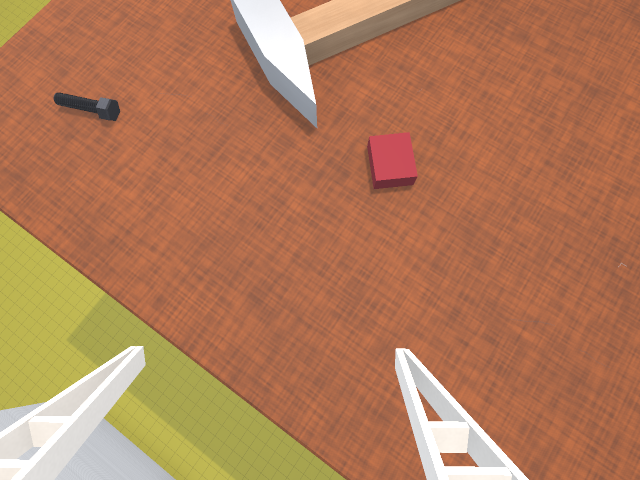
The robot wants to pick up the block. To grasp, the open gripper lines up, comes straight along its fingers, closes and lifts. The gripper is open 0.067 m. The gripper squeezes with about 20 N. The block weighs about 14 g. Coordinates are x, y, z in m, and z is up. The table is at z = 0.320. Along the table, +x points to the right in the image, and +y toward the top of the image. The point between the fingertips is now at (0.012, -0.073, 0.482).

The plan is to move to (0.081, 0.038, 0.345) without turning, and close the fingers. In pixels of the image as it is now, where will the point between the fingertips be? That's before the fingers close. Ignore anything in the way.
(406, 182)

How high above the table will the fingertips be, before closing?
0.025 m

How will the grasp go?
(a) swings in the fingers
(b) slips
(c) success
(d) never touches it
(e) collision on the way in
d

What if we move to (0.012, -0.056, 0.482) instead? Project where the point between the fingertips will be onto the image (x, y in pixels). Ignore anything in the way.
(271, 296)

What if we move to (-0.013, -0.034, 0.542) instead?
(49, 85)

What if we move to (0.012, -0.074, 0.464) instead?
(277, 359)

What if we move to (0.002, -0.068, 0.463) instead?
(247, 340)

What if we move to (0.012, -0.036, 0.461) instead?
(281, 245)

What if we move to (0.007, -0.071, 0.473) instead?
(257, 350)
